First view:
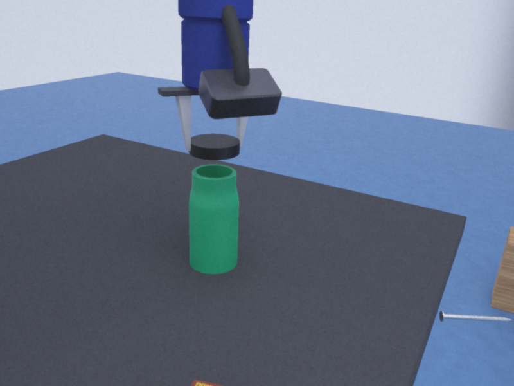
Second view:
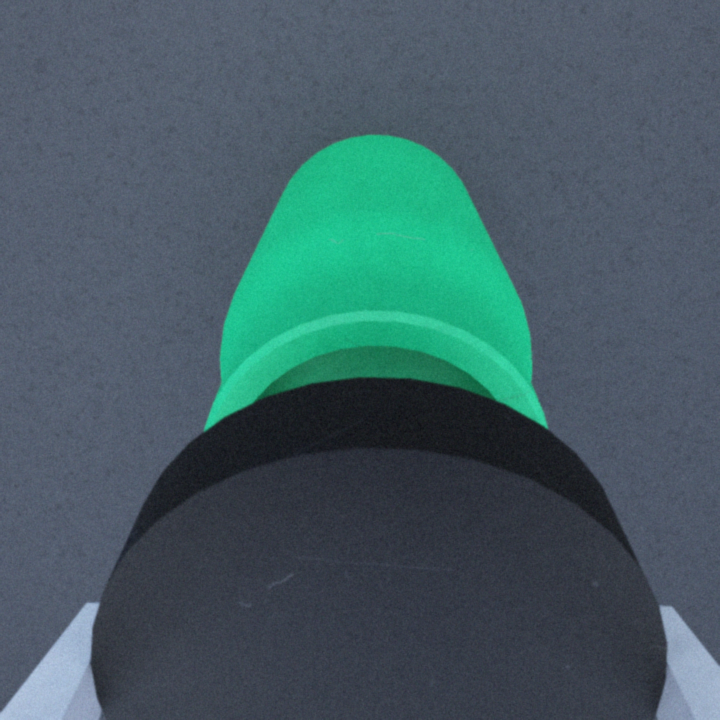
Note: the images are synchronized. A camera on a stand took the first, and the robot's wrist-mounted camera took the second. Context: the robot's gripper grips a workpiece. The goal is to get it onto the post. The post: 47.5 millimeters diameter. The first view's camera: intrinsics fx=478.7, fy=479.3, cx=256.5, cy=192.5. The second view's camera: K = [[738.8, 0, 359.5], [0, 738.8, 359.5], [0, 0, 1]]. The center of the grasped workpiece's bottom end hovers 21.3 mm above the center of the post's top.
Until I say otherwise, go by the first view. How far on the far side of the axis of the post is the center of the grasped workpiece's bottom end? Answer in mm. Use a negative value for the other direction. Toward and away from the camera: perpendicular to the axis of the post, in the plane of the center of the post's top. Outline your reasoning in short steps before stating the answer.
The first view: leading end at [214, 152], post at [214, 171]
The second view: leading end at [376, 593], post at [375, 476]
Let g be the gap along the axis, d the offset away from the first view's camera, and s the offset to the right in the first view
s ≈ -0.2 mm
In the first view it looks 20.2 mm out along the axis: 0.94 g + 0.34 d = 20.2
In the second view it looks 12.6 mm out along the axis: 0.57 g + 0.77 d - 0.28 s = 12.6
Solving: g = 21.3 mm, d = 0.5 mm
So: 0.5
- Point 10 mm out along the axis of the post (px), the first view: [214, 162]
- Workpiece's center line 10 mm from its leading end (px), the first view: [214, 143]
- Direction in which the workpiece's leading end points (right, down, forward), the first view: [-0.04, 0.92, 0.38]
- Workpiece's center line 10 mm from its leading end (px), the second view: [376, 667]
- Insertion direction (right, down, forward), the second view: [0.02, -0.43, 0.90]
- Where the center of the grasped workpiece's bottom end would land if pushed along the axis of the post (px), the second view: [375, 480]
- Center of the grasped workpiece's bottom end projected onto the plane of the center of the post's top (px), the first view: [214, 171]

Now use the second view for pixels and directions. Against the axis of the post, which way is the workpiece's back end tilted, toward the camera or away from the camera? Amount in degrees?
0°
